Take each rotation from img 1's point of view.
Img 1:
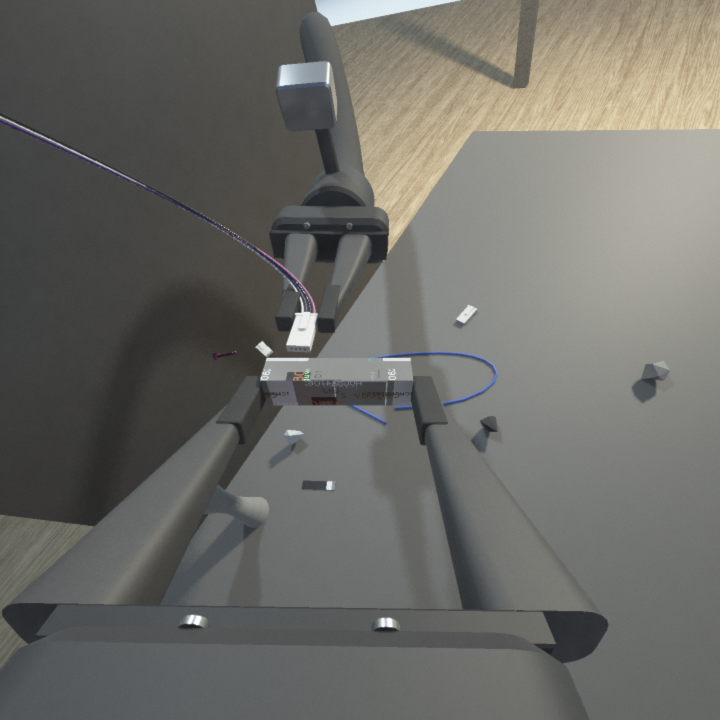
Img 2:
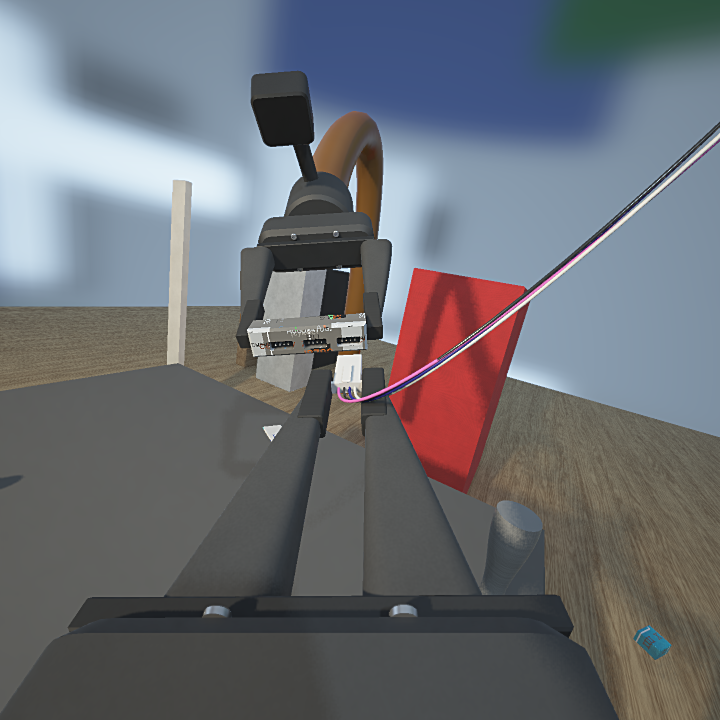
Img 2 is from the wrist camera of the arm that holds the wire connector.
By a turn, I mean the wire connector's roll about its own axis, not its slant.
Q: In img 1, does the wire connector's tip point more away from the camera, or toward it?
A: Toward
